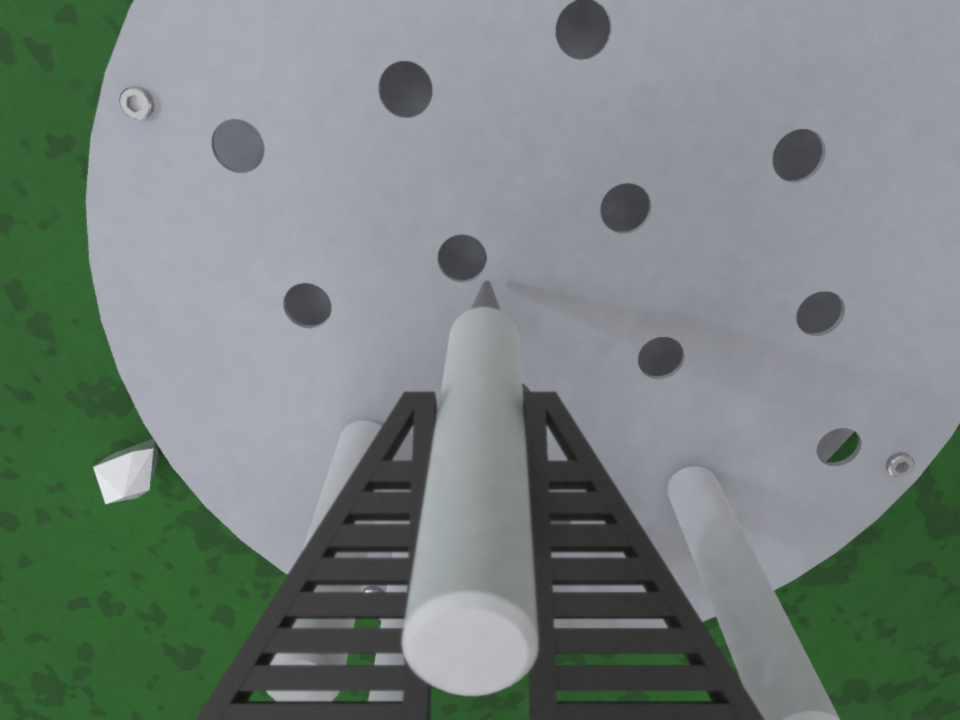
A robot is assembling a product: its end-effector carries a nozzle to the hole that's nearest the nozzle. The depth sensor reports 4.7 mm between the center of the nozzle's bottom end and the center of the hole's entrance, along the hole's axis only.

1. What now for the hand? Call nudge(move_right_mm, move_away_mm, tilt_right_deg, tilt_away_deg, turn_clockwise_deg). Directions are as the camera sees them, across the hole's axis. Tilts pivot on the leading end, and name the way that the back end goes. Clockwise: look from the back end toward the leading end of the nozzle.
nudge(-5.5, -4.3, 1, 0, 0)
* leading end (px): (486, 284)
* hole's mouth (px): (462, 258)
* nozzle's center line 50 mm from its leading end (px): (482, 385)
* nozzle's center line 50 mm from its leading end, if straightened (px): (489, 386)
